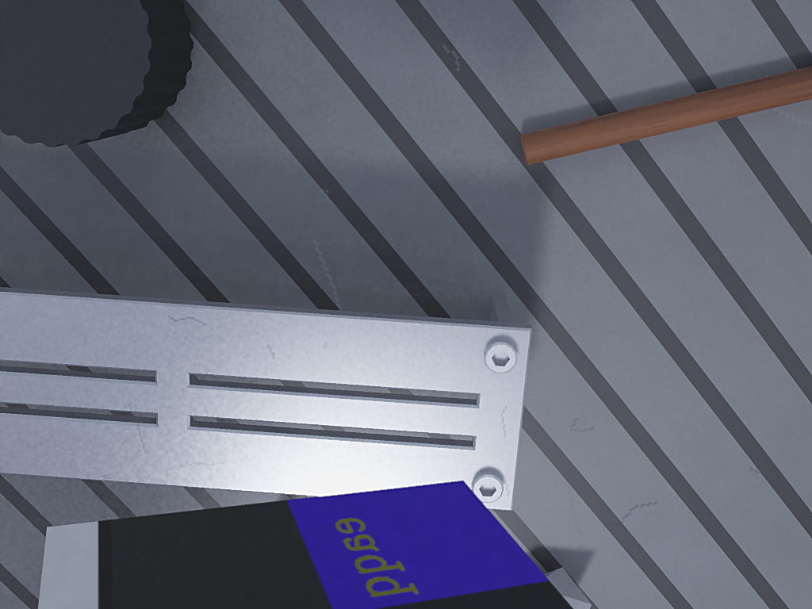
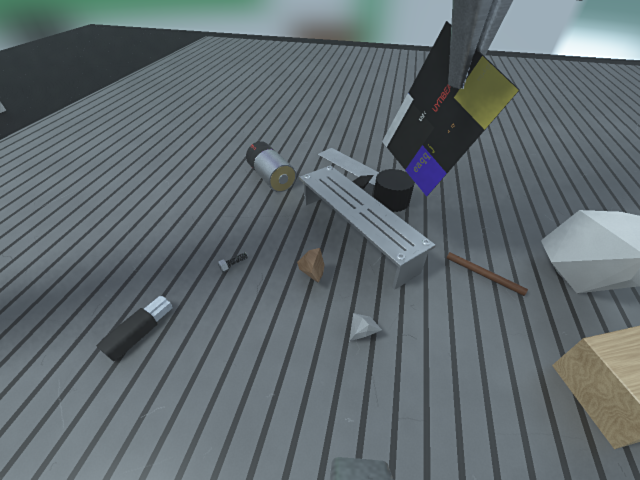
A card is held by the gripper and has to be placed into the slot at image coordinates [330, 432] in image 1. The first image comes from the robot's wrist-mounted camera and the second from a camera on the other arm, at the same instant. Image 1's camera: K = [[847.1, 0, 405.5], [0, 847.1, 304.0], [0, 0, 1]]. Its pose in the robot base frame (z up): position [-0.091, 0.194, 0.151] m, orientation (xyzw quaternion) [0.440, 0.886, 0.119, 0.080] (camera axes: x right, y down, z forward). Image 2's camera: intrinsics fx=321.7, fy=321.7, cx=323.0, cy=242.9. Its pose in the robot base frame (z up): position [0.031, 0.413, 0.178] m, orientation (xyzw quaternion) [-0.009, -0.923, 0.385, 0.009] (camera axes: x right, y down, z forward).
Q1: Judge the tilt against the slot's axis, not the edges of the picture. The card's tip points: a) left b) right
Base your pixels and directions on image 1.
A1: a
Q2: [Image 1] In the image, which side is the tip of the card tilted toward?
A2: Left
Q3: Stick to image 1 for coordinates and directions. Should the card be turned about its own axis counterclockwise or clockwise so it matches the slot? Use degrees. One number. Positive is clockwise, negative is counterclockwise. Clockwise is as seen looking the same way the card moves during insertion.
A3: 0.0
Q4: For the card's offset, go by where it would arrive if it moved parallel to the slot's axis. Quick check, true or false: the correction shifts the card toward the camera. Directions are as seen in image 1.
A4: False
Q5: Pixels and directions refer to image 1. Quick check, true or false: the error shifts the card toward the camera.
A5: True
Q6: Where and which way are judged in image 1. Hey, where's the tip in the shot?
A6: (271, 503)
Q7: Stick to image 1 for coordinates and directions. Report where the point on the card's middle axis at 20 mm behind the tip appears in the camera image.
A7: (305, 592)
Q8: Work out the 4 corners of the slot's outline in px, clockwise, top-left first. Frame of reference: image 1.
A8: (190, 417), (472, 437), (471, 448), (190, 427)
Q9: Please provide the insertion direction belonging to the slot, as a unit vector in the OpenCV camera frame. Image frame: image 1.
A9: [0.04, -0.28, 0.96]
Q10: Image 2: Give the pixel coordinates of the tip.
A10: (403, 168)
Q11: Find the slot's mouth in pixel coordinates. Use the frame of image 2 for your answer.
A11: (381, 230)
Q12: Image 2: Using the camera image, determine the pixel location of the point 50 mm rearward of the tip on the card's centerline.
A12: (441, 112)
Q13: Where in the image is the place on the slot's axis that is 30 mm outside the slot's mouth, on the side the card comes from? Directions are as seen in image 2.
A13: (386, 200)
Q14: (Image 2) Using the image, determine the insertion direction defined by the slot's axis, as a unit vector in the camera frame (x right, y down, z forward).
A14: [-0.01, 0.71, 0.70]
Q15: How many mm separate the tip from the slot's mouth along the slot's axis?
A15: 52 mm
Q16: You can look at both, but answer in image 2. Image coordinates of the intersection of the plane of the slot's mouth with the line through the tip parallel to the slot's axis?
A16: (392, 222)
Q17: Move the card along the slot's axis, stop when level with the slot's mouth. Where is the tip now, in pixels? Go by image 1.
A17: (323, 364)
